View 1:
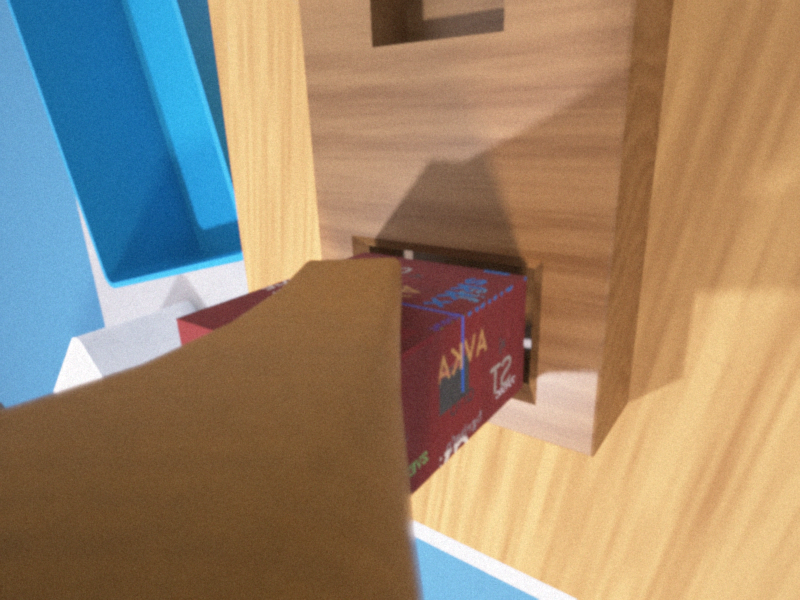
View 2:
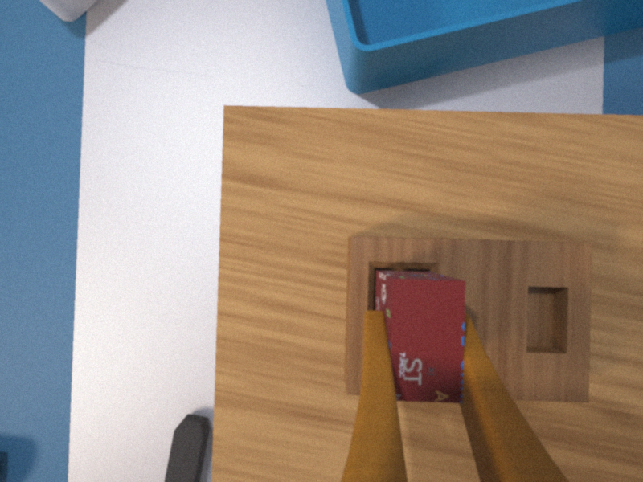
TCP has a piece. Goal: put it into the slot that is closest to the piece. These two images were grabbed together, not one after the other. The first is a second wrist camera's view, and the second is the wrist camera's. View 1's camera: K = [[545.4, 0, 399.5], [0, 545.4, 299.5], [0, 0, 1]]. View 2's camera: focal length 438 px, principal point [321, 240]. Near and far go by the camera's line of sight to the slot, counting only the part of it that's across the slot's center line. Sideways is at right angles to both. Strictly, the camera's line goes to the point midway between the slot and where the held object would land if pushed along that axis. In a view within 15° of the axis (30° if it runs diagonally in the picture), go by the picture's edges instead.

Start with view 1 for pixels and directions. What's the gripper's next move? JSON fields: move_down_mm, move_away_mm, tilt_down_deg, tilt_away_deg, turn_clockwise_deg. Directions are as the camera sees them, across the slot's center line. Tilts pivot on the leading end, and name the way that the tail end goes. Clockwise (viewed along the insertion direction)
{"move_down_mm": -0.3, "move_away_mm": 0.3, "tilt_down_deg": 0, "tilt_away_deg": 0, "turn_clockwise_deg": 0}
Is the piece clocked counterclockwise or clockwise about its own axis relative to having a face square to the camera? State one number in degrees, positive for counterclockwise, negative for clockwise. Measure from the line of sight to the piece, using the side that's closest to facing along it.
-36
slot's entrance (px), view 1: [437, 314]
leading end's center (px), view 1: [438, 315]
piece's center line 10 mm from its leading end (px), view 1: [401, 337]
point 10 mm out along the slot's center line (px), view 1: [399, 335]
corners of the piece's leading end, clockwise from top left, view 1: [364, 251], [526, 276], [522, 387], [370, 345]
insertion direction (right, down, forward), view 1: [0.59, -0.29, 0.75]
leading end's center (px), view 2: [402, 316]
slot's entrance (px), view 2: [402, 315]
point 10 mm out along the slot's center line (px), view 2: [408, 321]
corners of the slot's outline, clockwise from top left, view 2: [374, 267], [432, 269], [429, 363], [372, 361]
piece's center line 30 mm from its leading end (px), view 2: [423, 336]
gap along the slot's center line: 0 mm
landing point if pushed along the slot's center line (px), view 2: [402, 316]
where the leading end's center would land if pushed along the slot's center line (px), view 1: [439, 315]
